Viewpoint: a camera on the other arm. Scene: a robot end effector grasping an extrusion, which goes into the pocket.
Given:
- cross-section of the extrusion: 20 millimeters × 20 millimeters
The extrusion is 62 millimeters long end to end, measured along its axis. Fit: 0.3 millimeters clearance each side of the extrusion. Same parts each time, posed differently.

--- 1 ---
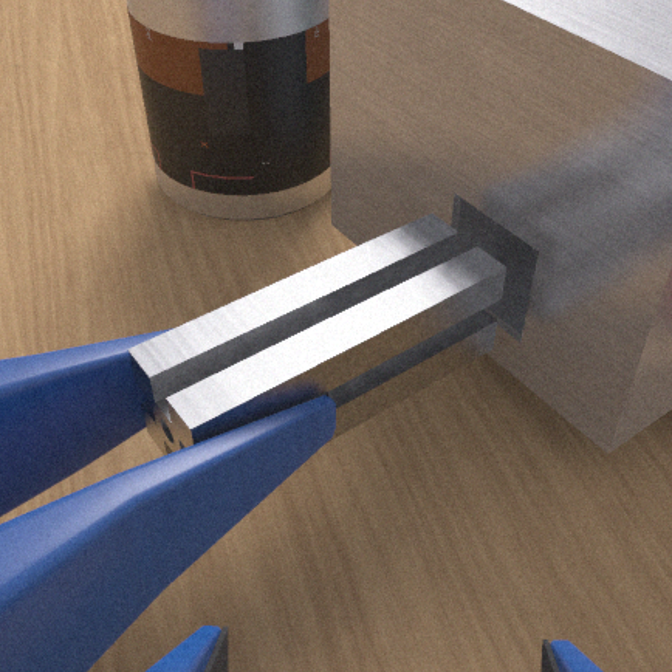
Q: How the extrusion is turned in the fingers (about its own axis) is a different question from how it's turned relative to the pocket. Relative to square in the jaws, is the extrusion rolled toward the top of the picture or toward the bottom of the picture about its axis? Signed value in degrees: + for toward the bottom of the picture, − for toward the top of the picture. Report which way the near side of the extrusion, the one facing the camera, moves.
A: 0

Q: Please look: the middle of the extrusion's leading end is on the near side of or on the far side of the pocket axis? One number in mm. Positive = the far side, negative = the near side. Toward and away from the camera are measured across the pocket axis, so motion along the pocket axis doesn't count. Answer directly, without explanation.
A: 0.0

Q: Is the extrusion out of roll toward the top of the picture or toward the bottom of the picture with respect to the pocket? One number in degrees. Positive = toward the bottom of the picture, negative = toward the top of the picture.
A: 0

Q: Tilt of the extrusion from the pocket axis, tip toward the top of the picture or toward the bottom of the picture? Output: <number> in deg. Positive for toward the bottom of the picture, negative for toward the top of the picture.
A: 0

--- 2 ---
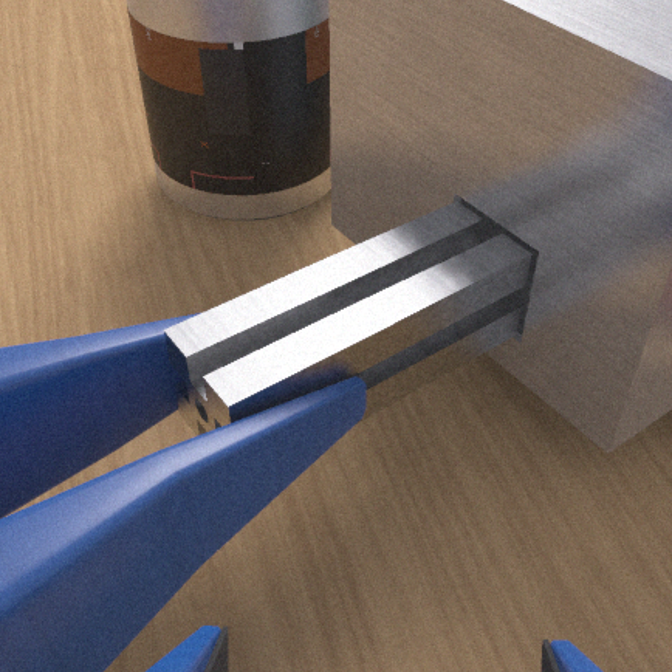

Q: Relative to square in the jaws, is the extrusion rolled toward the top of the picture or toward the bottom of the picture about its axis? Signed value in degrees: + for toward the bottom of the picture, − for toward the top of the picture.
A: 0

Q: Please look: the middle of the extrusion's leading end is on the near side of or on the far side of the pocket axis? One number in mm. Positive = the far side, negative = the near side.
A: 0.1

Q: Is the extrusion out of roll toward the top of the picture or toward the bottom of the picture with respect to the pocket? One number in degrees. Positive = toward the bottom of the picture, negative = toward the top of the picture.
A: 0

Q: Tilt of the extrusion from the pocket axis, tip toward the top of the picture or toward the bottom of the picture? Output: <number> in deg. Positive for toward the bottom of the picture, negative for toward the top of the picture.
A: 0
